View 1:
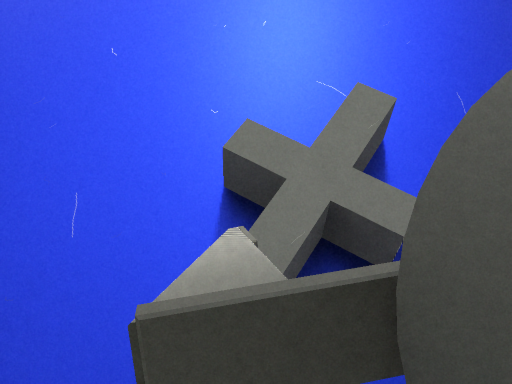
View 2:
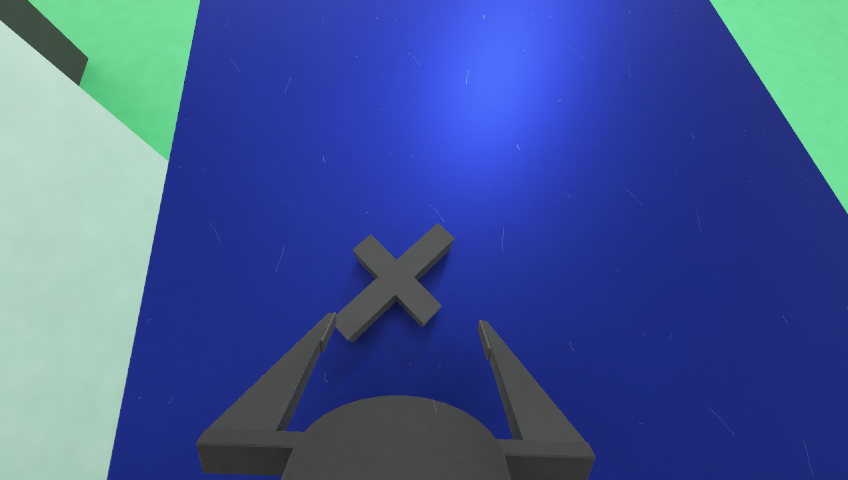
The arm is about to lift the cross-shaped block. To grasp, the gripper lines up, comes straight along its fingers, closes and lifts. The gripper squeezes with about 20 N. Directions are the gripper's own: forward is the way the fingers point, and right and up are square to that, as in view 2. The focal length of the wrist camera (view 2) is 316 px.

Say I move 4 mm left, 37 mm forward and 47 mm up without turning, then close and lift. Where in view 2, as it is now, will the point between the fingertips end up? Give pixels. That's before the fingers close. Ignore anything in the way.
[407, 228]

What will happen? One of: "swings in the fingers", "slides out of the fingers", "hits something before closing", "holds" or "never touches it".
never touches it
